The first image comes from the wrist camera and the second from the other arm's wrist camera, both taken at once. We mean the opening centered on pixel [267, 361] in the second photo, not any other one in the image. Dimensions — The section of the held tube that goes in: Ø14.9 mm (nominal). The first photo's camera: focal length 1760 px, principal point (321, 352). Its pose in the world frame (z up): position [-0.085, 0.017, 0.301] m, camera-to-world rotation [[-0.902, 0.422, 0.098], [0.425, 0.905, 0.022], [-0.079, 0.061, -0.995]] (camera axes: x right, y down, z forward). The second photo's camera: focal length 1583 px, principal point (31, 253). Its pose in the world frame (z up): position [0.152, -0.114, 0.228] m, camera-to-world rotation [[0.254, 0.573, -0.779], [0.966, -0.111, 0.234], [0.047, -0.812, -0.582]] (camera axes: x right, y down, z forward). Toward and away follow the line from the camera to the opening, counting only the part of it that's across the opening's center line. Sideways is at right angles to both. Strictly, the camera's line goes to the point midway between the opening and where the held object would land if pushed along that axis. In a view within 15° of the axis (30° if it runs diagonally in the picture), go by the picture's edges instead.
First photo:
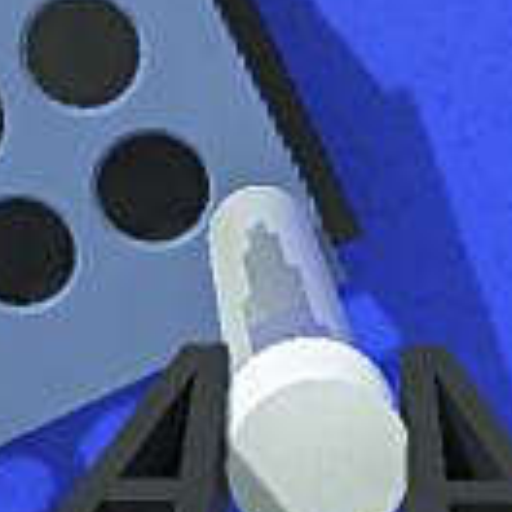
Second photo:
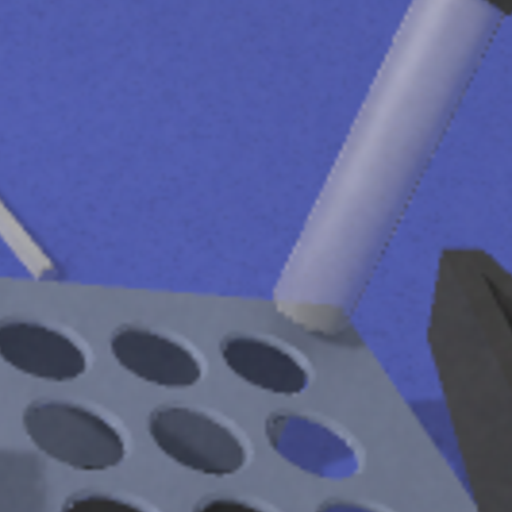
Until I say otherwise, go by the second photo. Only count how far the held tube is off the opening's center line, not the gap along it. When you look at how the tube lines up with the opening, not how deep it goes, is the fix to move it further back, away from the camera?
No
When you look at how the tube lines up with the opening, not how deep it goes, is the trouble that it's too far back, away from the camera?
Yes
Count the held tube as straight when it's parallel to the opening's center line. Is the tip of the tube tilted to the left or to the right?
The tip is tilted to the left.
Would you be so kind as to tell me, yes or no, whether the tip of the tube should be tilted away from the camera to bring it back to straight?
Yes
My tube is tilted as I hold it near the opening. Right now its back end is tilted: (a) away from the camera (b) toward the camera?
a
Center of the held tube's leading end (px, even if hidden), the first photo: (259, 234)
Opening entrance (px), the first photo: (153, 189)
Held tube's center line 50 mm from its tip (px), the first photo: (287, 341)
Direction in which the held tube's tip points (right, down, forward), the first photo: [-0.10, -0.31, 0.94]
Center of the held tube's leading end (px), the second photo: (307, 313)
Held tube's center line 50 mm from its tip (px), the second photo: (424, 76)
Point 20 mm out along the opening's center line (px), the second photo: (308, 271)
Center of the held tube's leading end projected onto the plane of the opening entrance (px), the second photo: (301, 327)
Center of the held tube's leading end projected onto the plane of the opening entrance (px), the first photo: (259, 229)
